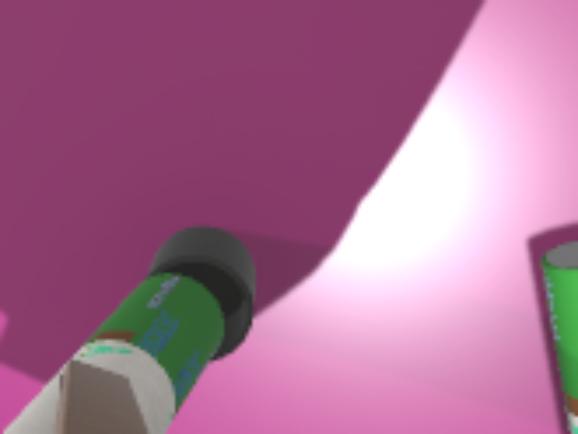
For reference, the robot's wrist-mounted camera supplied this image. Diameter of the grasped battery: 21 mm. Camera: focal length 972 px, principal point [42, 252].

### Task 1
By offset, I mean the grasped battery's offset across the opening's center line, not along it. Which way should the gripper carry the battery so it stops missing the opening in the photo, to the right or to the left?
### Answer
It should carry it to the right.
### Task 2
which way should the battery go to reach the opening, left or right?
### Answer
right
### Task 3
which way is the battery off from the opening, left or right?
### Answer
left
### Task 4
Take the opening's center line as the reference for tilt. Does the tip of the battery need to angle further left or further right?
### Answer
Further left
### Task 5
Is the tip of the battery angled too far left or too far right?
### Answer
Too far right
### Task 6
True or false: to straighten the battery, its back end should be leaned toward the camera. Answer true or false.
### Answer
true
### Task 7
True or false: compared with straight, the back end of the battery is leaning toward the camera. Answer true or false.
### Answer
false
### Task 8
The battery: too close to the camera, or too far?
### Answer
Too far
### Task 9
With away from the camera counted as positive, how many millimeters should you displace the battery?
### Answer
-2 mm
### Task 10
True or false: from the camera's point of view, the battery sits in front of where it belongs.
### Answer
False
